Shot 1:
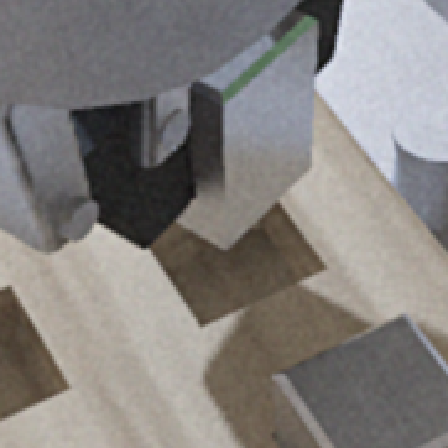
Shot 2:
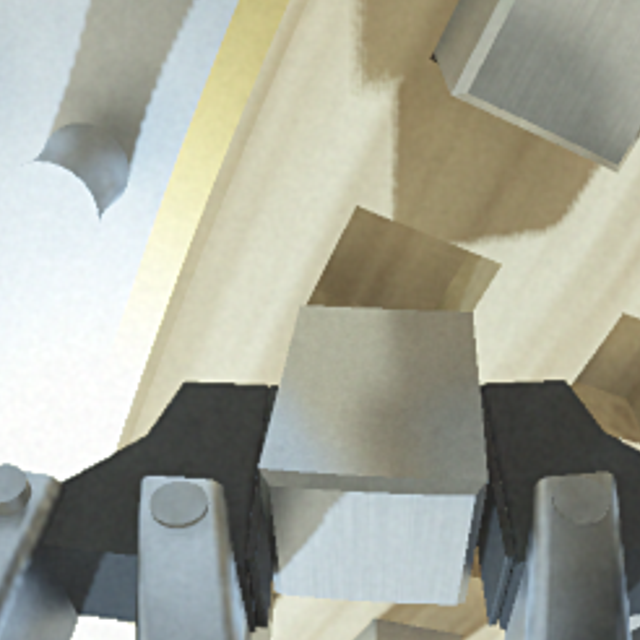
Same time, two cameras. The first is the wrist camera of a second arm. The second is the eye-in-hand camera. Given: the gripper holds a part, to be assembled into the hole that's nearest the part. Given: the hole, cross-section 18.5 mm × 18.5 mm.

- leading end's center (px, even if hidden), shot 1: x=213, y=182
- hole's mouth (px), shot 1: x=230, y=248
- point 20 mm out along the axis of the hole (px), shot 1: x=221, y=141
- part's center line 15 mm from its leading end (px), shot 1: x=210, y=90
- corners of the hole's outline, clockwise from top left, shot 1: x=135, y=228, x=258, y=174, x=328, y=268, x=201, y=328
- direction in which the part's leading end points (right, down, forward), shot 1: [-0.01, 0.57, 0.82]
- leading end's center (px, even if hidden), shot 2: x=384, y=370
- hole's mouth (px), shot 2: x=395, y=299
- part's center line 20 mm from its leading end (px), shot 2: x=373, y=510
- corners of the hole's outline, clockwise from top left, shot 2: x=356, y=205, x=502, y=264, x=429, y=378, x=293, y=330
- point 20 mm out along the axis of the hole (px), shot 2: x=405, y=414
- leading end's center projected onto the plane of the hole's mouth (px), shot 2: x=382, y=321
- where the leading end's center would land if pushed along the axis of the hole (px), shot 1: x=218, y=229
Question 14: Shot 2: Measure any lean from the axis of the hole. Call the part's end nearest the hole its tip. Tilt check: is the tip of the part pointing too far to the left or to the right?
right
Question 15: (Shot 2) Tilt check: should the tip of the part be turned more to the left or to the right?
left
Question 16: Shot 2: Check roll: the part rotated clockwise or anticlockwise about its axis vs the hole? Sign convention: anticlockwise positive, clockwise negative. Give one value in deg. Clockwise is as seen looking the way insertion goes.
24
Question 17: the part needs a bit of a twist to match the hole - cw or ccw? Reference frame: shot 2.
cw
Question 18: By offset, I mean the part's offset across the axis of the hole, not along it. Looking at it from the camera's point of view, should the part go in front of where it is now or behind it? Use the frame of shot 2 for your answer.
front
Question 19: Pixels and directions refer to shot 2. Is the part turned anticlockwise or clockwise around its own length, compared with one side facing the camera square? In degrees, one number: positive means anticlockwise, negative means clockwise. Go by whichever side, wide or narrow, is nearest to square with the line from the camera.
2
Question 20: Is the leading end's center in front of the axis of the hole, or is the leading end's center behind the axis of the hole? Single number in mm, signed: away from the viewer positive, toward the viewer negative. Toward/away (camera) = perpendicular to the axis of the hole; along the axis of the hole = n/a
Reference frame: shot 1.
3.3
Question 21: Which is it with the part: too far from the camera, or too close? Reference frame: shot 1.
Too far from the camera, 3.3 mm.
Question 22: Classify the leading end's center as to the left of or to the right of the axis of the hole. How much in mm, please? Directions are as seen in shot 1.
left, 1.4 mm
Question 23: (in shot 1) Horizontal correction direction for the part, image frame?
right
